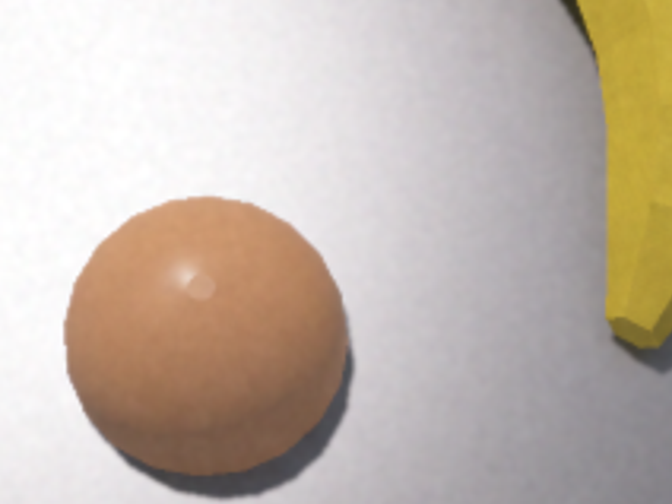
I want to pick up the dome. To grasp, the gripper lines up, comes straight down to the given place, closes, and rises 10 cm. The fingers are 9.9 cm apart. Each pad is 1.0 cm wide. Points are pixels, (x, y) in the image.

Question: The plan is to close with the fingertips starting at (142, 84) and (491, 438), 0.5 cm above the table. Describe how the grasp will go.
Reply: A finger catches its edge, and pushes it aside.
